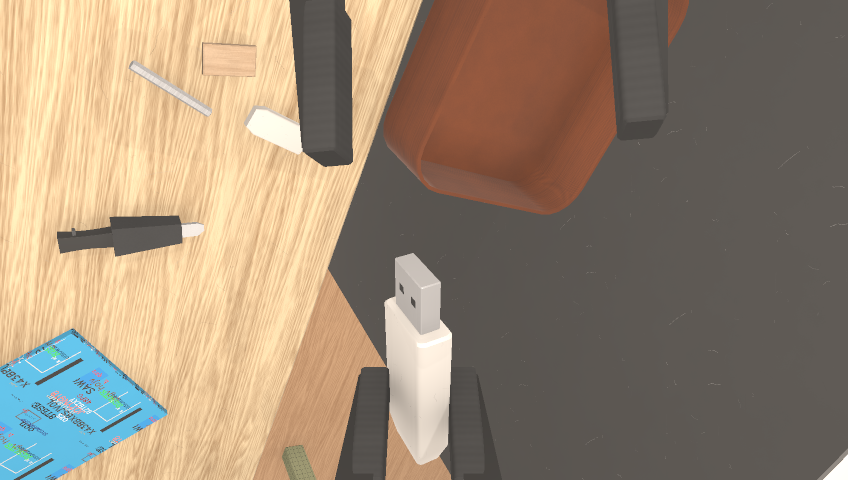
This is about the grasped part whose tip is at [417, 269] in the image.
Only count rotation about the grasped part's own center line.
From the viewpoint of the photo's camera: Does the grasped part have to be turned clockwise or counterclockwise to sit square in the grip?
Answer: Clockwise

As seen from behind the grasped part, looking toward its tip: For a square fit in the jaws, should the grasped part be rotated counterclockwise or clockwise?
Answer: Counterclockwise
